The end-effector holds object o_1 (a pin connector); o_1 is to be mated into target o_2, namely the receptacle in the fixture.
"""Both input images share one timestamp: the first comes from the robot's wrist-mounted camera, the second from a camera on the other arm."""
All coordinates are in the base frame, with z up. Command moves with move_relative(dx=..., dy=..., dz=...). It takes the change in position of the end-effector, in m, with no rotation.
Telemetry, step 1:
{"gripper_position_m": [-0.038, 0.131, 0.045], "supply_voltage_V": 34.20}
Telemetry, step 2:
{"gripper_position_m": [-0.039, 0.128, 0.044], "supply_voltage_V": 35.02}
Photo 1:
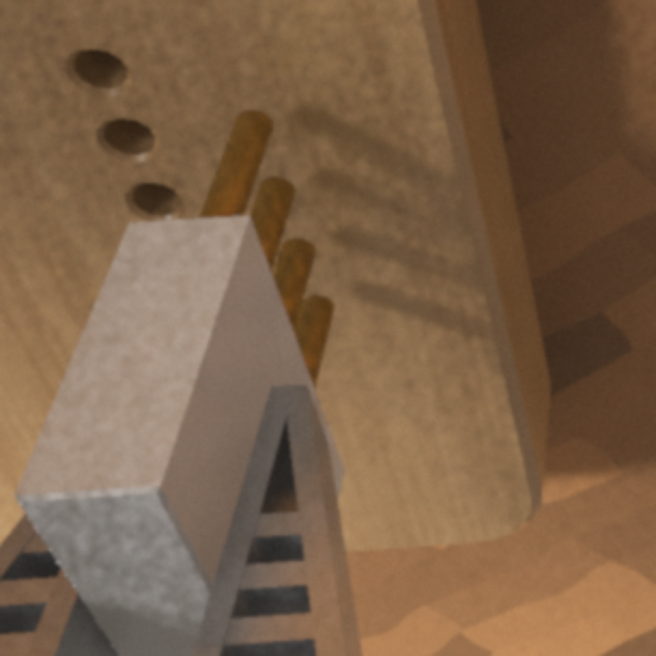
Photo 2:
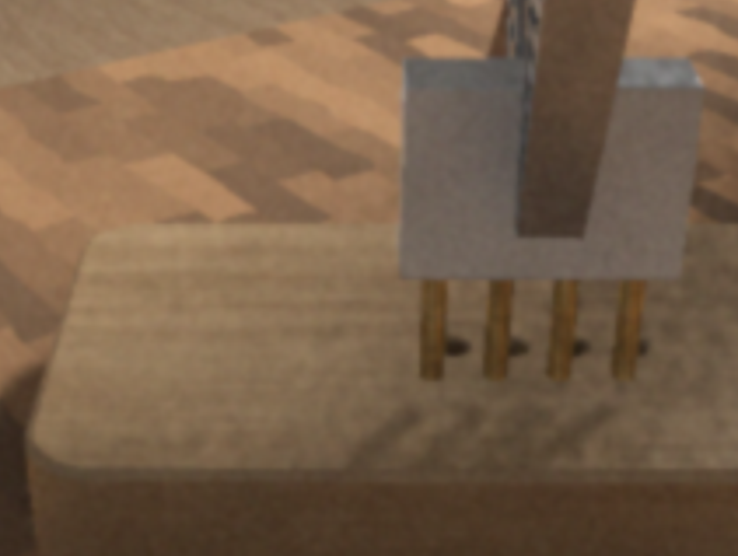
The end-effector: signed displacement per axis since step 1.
[-0.001, -0.003, -0.001]
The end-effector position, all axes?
[-0.039, 0.128, 0.044]
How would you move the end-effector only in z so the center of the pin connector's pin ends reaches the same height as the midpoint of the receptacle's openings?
move_relative(dx=0.000, dy=0.000, dz=-0.004)
